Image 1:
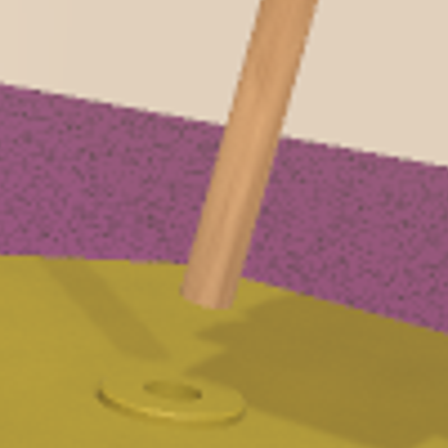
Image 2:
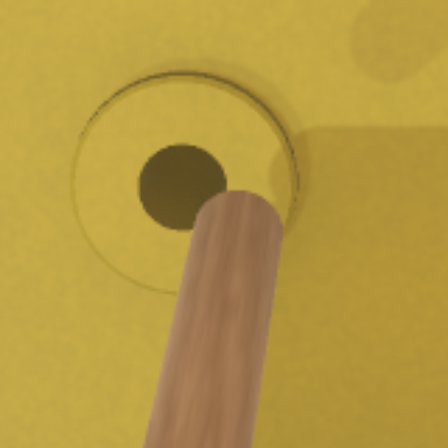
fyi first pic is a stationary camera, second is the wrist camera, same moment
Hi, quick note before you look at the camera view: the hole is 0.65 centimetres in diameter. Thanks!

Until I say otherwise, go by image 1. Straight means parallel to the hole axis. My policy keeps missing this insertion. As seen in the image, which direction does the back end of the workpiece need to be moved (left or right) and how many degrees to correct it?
Left, 6 degrees
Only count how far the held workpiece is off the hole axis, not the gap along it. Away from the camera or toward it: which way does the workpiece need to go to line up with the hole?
toward
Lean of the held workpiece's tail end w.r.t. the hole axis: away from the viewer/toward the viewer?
toward
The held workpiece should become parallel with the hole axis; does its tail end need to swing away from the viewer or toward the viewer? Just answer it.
away
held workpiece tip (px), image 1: [206, 297]
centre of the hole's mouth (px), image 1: [173, 390]
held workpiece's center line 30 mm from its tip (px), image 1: [276, 47]
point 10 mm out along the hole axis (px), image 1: [187, 304]
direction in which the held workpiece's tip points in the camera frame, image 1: [-0.28, 0.95, 0.16]
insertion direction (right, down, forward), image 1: [-0.18, 0.98, 0.11]
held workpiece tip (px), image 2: [238, 231]
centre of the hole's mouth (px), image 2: [182, 187]
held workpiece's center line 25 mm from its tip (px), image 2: [205, 408]
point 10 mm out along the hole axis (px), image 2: [169, 230]
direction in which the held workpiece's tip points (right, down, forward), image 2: [0.02, -0.24, 0.97]
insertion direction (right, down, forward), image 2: [0.01, -0.13, 0.99]
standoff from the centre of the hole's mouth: 9.9 mm
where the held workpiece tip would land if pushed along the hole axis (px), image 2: [247, 189]
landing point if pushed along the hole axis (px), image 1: [192, 382]
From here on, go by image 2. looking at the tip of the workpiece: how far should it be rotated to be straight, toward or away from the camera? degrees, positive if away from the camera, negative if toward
+6°
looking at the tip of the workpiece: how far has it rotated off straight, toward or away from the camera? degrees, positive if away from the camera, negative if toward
-6°
